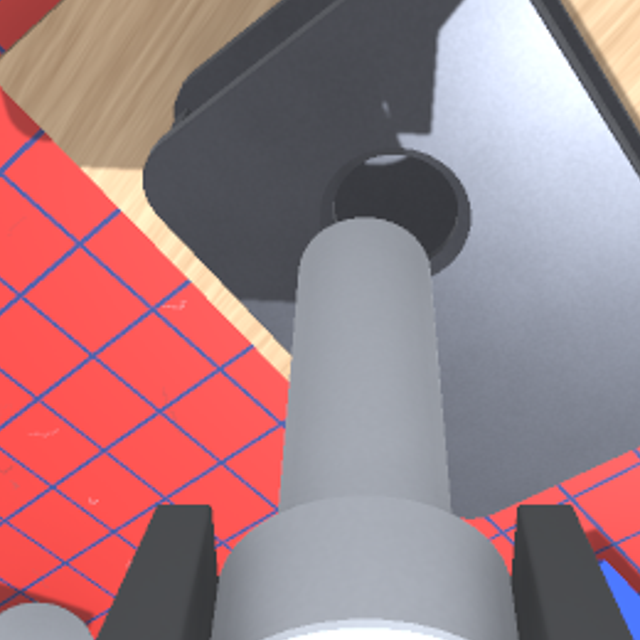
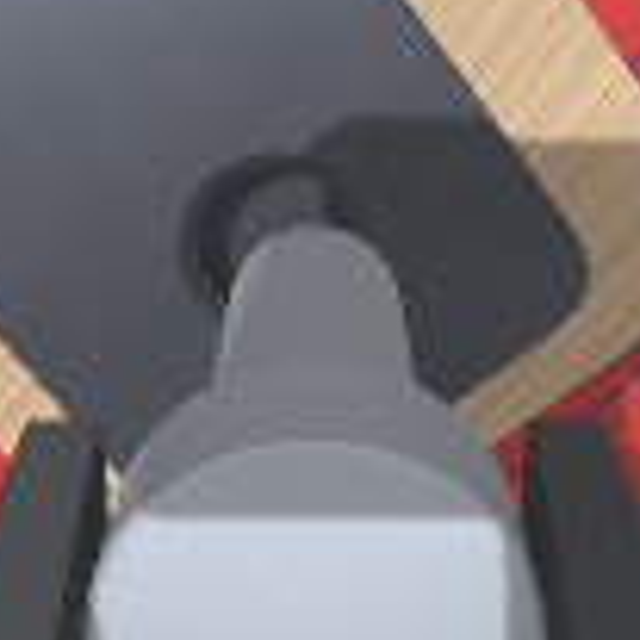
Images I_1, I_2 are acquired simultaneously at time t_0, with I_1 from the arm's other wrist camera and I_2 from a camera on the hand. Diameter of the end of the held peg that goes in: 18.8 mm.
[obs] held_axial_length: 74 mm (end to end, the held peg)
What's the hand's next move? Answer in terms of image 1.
Swing the held peg's tail end 3° left, pivoting on its tip. Move the held peg 3.7 mm right and 1.4 mm away from the camera. Then slide it straight in.
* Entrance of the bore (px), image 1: (395, 219)
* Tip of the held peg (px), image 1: (364, 276)
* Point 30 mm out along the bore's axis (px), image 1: (386, 328)
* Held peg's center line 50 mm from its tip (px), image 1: (364, 530)
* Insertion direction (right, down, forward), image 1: [0.06, -0.67, 0.74]
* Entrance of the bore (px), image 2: (275, 248)
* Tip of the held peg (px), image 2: (314, 309)
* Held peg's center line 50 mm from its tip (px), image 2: (314, 498)
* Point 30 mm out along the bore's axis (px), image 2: (285, 323)
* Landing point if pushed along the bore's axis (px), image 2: (304, 260)
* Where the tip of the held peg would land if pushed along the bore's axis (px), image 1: (372, 208)
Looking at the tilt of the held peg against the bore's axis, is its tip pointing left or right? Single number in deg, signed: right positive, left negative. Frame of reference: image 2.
3
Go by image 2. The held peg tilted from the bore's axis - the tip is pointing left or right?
Right
